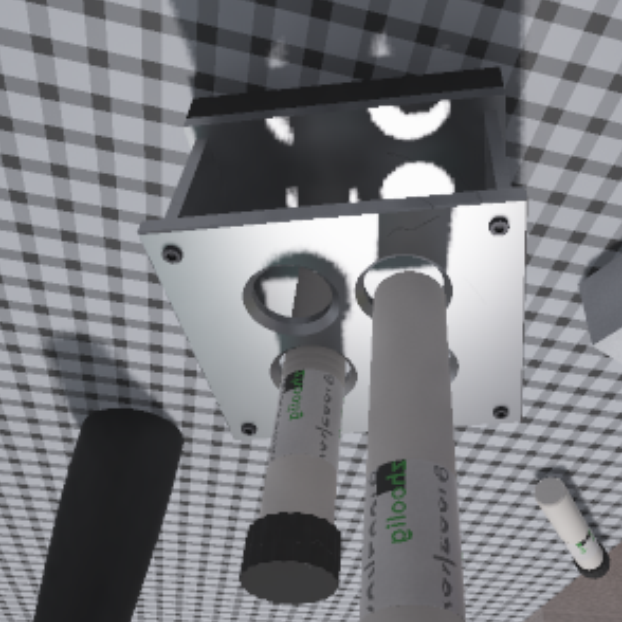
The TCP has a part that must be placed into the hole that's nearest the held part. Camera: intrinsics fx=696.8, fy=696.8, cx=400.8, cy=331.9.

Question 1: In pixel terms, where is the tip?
(409, 295)
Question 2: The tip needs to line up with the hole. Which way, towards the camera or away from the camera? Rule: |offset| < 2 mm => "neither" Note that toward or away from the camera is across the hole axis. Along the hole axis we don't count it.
neither
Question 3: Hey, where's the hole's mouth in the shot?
(403, 292)
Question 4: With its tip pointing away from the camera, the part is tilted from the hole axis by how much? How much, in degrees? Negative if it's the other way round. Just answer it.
0.0
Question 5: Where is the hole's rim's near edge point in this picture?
(403, 261)
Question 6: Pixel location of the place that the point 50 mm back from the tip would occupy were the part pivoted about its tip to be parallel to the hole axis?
(411, 508)
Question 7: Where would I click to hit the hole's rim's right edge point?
(444, 292)
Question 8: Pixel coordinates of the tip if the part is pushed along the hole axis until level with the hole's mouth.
(409, 290)
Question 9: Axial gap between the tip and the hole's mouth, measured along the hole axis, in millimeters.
1.7 mm
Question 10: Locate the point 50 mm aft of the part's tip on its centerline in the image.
(411, 508)
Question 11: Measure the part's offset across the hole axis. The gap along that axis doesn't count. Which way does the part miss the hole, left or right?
right
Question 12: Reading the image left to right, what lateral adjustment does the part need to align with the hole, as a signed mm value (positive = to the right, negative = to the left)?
-1.1 mm
